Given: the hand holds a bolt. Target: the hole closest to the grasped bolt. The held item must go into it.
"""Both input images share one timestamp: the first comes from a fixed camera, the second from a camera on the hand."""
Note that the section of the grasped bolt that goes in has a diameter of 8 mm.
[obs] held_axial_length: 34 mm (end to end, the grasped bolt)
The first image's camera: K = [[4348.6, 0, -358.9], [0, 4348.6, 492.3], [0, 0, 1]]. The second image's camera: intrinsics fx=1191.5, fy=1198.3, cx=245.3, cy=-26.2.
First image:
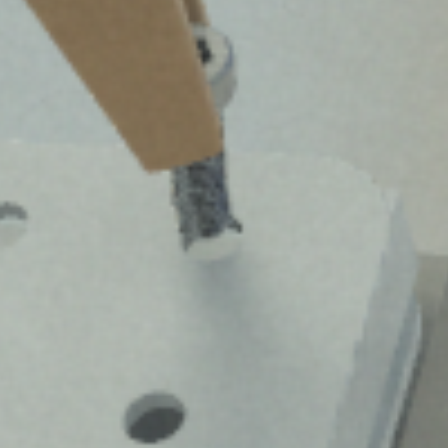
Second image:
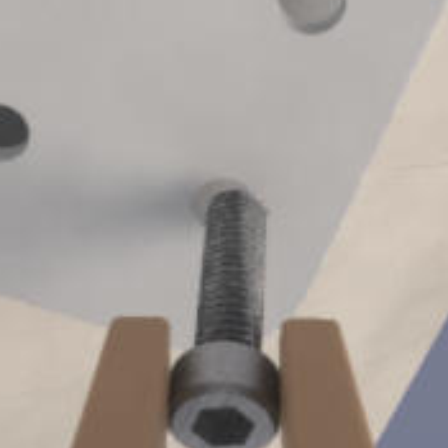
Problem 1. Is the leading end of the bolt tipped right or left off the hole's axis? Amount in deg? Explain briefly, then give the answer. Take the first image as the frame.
Leading end at (203, 220)
10 mm back along its center line: (198, 172)
If it were straight, that would be at (187, 173)
The difference has a component of 10.5 px right
At about 7.43 px/mm, that's 10.5 / 7.43 = 1.4 mm
Its tail end leans asin(1.4 / 10) = 8° that way, so its leading end points left
=> Left, 8 deg
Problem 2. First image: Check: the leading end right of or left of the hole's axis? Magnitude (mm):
Left, 0.4 mm
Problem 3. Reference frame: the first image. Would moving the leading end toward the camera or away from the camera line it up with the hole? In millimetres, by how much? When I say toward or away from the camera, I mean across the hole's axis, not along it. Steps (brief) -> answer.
The first image: leading end at (203, 220), hole at (212, 236)
The second image: leading end at (237, 209), hole at (224, 206)
Let g be the gap along the axis, d the offset away from the first image's camera, and s the offset to the right in the first image
s ≈ -0.4 mm
In the first image it looks 2.6 mm out along the axis: 0.67 g + 0.74 d = 2.6
In the second image it looks 1.7 mm across the axis (right is positive): 0.98 d + 0.19 s = 1.7
Solving: g = 1.9 mm, d = 1.8 mm
=> Toward, 1.8 mm
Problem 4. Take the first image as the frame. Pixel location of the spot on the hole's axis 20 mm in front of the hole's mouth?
(180, 141)
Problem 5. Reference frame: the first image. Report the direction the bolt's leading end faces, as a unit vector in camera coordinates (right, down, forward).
[0.17, 0.60, 0.79]
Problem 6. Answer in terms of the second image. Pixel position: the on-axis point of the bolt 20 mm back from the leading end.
(229, 327)
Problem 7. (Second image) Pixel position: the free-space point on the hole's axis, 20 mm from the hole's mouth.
(219, 302)
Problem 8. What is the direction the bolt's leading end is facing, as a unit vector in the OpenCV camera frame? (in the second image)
[0.04, -0.52, 0.85]
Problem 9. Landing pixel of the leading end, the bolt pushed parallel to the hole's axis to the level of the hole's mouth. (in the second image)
(237, 201)
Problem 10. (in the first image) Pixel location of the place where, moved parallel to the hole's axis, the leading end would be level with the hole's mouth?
(206, 228)
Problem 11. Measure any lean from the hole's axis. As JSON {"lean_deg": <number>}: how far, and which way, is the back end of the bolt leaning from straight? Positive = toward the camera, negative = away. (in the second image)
{"lean_deg": -9}
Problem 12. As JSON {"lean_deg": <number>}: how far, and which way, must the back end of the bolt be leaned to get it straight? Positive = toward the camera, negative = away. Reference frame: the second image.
{"lean_deg": 9}
